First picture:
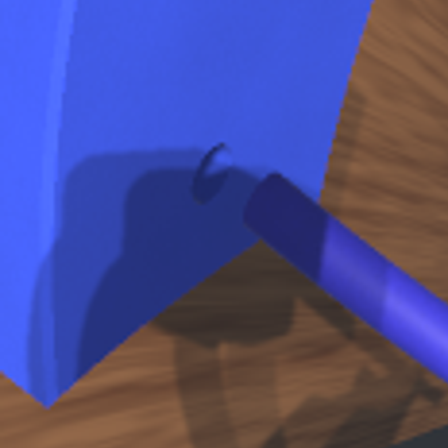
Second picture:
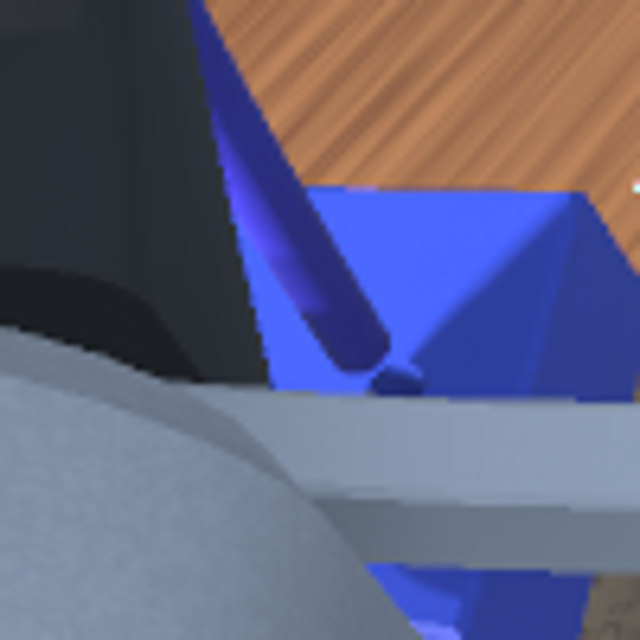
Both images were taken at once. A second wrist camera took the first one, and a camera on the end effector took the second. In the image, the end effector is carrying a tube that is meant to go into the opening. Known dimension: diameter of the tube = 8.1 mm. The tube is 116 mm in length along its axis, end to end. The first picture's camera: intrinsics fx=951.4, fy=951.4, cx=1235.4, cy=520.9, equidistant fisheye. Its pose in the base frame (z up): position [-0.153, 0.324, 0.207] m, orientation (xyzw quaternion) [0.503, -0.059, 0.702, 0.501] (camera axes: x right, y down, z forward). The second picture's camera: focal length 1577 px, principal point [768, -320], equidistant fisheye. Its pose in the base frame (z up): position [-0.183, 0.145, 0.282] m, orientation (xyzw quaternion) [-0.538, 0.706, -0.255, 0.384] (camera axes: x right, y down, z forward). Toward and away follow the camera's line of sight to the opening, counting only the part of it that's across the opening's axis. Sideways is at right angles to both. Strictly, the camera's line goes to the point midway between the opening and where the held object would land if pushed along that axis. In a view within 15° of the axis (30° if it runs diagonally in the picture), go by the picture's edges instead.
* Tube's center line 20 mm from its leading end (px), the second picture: [305, 260]
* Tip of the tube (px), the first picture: [262, 199]
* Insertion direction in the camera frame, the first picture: [-0.76, -0.42, -0.49]
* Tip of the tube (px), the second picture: [359, 346]
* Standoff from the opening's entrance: 10.1 mm
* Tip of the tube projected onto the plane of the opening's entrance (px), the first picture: [215, 170]
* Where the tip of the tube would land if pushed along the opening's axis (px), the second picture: [395, 384]
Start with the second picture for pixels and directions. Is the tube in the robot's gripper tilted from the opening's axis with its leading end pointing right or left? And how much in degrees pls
6° left
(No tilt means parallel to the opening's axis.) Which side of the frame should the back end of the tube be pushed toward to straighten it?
Left
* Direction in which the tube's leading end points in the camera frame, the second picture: [0.12, 0.80, 0.60]
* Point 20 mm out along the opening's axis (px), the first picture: [307, 233]
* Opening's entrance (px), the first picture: [211, 174]
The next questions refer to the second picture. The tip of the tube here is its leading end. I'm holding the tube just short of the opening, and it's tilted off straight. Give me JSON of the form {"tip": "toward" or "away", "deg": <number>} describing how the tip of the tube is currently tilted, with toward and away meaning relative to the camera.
{"tip": "away", "deg": 6}
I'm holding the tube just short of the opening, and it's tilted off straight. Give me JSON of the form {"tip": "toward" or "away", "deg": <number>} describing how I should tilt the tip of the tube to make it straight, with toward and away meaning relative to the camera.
{"tip": "toward", "deg": 6}
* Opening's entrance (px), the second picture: [394, 390]
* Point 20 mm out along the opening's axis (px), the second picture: [320, 311]
